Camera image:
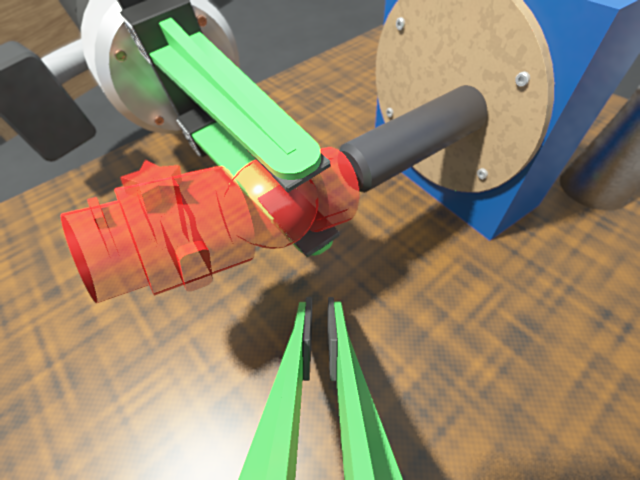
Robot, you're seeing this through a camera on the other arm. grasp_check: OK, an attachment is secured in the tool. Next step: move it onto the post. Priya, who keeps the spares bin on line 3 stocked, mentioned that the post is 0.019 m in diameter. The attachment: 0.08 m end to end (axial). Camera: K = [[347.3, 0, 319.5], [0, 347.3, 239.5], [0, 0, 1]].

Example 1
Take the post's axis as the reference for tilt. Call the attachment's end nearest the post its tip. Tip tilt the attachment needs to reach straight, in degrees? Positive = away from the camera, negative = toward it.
-9°
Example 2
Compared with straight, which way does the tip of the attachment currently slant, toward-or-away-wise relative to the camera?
Away from the camera
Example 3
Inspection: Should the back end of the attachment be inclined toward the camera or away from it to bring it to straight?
The back end should be inclined 9° away from the camera.
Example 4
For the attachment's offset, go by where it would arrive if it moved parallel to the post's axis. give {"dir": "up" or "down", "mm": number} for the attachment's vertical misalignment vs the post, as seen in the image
{"dir": "down", "mm": 2}
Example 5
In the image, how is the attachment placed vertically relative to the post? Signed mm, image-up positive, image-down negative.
-2 mm
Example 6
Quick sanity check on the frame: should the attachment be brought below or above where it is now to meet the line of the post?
Above
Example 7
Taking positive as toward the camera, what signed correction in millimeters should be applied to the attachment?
+3 mm
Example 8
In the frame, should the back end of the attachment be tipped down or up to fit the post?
down
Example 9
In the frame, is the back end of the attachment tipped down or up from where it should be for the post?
up
